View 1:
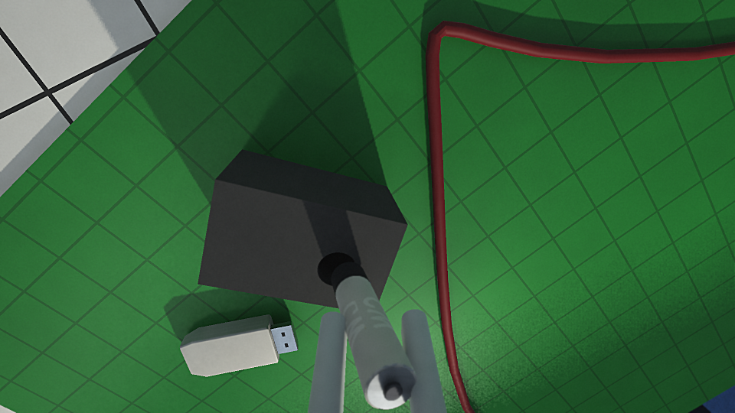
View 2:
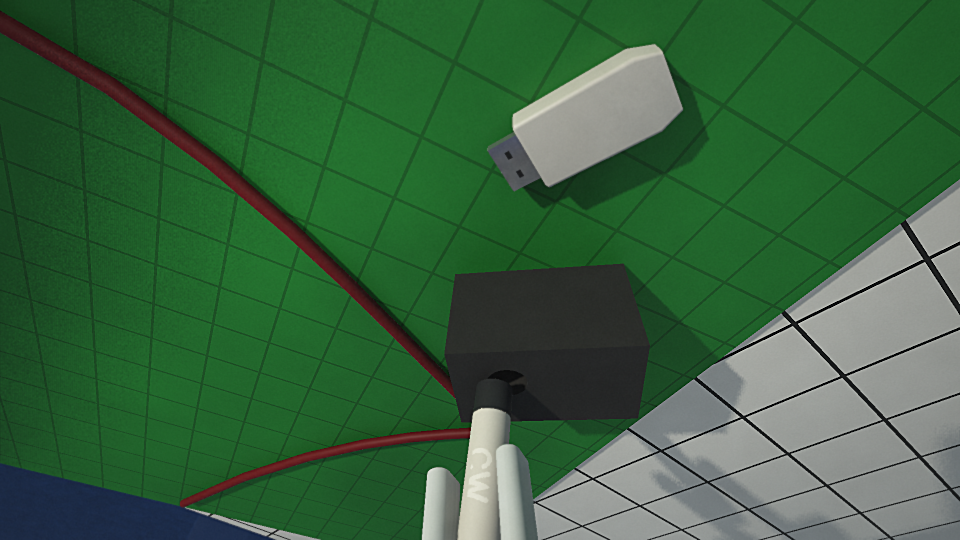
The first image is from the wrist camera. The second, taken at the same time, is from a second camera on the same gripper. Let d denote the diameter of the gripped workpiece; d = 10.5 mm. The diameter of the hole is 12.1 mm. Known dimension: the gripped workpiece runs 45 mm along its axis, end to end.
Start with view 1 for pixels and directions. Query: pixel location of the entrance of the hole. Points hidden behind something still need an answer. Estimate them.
[337, 269]
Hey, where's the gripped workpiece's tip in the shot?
[348, 277]
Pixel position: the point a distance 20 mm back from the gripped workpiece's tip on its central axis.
[362, 314]
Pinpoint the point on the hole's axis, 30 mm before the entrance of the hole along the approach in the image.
[343, 341]
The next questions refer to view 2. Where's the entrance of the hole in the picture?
[507, 383]
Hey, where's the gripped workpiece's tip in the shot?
[494, 387]
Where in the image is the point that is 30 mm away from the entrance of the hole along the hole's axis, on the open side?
[507, 485]
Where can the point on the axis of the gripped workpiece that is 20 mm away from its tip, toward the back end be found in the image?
[487, 456]
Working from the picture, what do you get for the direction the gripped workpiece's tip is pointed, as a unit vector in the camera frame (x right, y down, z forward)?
[0.12, -0.72, 0.69]
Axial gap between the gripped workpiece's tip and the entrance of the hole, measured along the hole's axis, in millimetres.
1.8 mm
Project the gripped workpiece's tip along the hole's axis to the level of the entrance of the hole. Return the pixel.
[494, 381]
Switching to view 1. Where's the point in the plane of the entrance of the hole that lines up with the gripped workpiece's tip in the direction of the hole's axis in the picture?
[347, 273]
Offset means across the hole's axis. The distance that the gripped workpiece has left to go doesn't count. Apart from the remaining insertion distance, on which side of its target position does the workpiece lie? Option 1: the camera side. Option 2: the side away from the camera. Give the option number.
2
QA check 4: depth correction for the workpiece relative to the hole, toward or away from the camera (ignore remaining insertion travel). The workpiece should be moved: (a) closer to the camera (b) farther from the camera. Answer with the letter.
a
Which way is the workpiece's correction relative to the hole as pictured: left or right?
Left
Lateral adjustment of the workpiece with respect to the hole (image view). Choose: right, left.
Left
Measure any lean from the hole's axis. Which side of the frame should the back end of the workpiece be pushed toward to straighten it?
Left
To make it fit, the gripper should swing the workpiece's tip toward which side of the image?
Right
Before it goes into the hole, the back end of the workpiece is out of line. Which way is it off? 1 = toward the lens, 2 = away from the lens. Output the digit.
1
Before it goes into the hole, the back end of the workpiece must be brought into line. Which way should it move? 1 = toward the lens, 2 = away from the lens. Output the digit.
2
